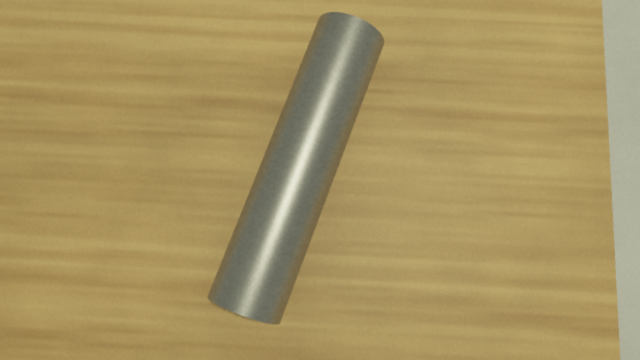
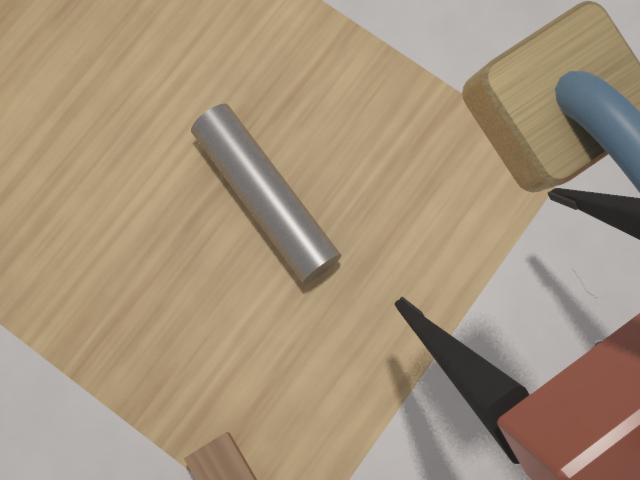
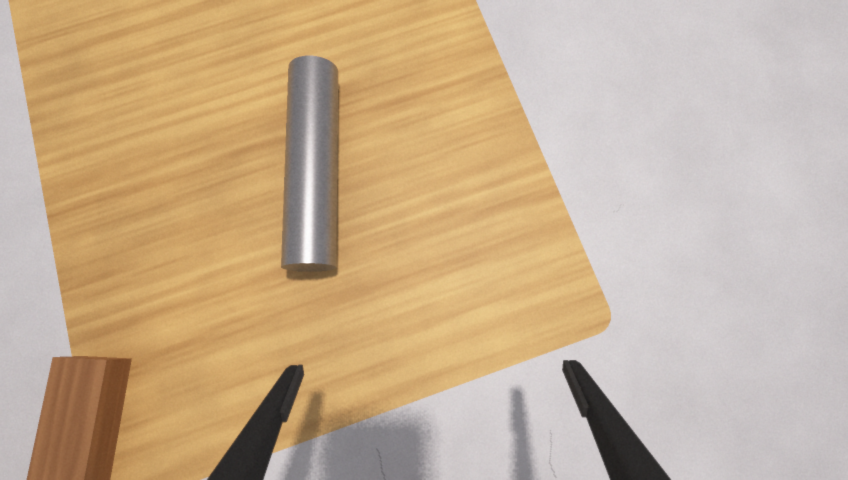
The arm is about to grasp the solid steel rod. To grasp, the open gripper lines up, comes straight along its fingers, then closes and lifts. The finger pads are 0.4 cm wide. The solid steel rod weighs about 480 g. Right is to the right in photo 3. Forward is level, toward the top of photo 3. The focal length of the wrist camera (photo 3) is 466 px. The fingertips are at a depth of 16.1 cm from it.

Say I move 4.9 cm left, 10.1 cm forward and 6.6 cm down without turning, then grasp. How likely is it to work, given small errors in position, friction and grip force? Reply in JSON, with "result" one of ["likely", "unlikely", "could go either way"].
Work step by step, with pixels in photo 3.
Open fingertips: [255, 164] and [422, 161]
Their height above the table: 1.1 cm
Way in: clear.
The fingers overlap it by 2.0 cm from their tips.
Width at the pads: 2.6 cm
Once gripped, the pads press on it head-on.
Weight: about 480 g
Center of mass: [311, 164]
The pads can hold that.
Answer: {"result": "likely"}

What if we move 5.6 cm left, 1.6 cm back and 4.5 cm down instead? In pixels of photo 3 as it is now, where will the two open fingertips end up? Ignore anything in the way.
[201, 401] and [405, 398]

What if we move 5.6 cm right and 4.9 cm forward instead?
[462, 231] and [707, 226]

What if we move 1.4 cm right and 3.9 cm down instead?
[360, 364] and [570, 360]

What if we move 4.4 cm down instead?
[330, 363] and [534, 360]

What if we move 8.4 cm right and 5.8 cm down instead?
[517, 362] and [710, 359]

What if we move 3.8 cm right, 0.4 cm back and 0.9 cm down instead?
[415, 377] and [663, 373]

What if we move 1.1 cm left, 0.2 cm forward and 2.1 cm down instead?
[289, 360] and [518, 356]

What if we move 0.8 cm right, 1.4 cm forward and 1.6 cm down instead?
[337, 328] and [569, 324]
